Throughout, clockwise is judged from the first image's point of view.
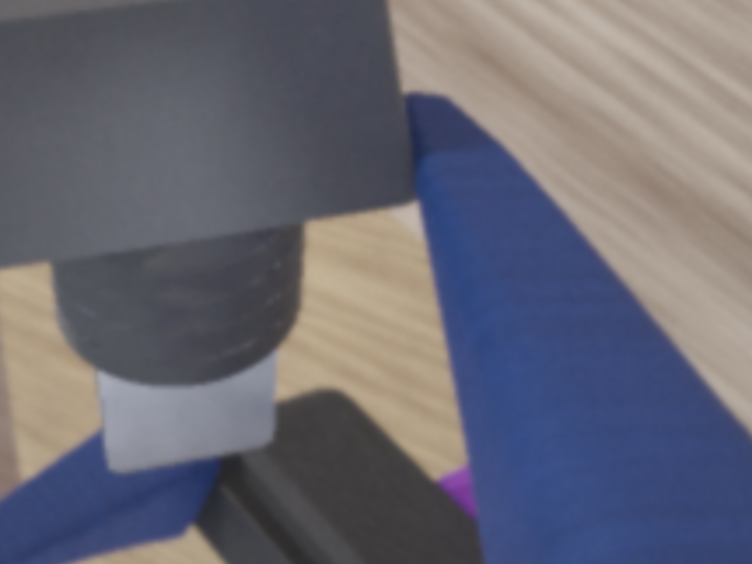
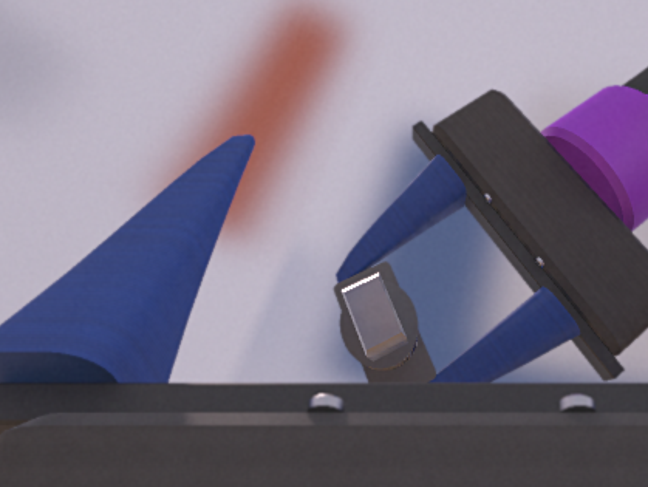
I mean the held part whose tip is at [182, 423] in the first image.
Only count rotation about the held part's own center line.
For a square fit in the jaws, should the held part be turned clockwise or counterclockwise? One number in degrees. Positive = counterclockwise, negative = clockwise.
-11
